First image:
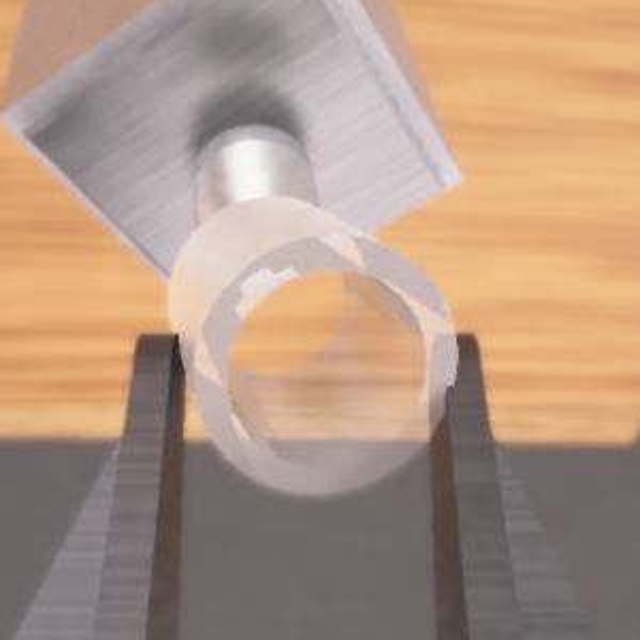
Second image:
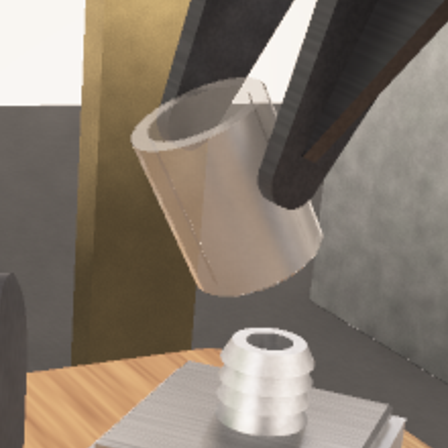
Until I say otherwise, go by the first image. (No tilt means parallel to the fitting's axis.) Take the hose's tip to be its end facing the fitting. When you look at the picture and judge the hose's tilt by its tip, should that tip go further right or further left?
The tip should go further right.
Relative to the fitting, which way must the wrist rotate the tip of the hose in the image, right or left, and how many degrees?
Right, 9 degrees
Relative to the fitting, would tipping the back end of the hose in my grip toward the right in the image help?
No
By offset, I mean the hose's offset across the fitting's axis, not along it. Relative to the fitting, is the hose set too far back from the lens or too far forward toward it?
Too far forward toward the lens, 4.3 mm.
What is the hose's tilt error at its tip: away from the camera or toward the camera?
The tip is off by 27° away from the camera.
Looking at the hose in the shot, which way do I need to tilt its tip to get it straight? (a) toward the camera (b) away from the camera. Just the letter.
a
